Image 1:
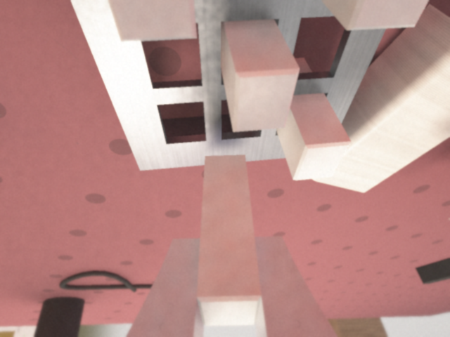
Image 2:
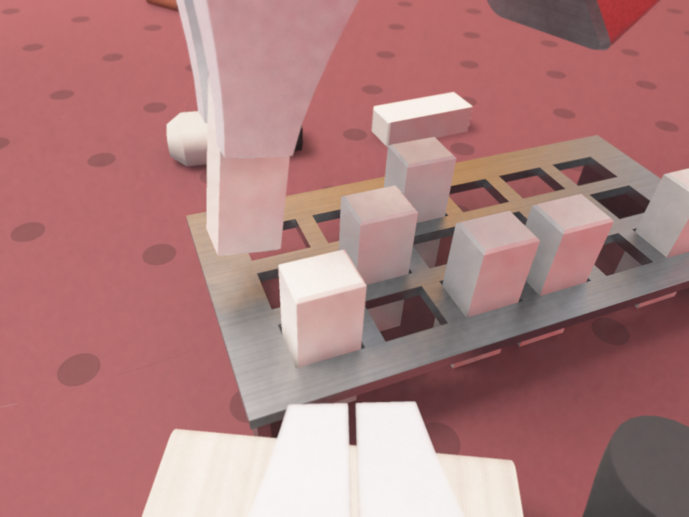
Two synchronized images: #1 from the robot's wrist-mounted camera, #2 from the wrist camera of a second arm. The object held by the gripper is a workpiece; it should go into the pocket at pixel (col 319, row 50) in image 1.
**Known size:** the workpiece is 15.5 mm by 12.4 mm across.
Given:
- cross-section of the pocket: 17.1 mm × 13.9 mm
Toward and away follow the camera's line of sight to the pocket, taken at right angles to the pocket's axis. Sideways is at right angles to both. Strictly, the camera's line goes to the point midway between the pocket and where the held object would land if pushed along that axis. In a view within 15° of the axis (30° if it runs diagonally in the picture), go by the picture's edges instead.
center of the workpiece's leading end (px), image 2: [243, 241]
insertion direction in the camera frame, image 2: [-0.04, 0.75, 0.66]
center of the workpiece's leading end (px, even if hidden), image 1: [225, 171]
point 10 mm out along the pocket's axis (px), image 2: [409, 283]
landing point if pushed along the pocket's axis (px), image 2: [246, 275]
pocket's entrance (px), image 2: [404, 312]
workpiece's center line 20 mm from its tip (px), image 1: [226, 222]
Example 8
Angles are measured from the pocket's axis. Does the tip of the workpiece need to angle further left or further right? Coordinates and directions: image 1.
Further left
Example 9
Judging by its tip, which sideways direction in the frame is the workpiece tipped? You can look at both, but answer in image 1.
Right
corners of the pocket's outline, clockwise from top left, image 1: [301, 17], [357, 15], [333, 77], [287, 80]
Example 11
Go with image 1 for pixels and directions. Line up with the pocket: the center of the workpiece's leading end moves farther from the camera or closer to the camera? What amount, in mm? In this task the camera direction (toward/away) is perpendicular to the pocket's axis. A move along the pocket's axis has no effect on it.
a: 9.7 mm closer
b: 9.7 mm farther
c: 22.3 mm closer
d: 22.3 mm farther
c
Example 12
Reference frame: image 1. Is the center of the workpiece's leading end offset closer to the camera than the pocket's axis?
no
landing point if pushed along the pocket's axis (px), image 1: [221, 145]
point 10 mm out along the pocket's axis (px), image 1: [332, 71]
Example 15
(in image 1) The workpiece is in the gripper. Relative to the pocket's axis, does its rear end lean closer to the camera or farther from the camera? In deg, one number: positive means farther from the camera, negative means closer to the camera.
-10
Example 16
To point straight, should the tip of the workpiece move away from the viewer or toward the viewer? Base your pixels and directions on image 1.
toward
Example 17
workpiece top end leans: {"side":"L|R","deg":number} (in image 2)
{"side":"R","deg":6}
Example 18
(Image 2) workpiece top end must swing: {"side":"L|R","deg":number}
{"side":"L","deg":6}
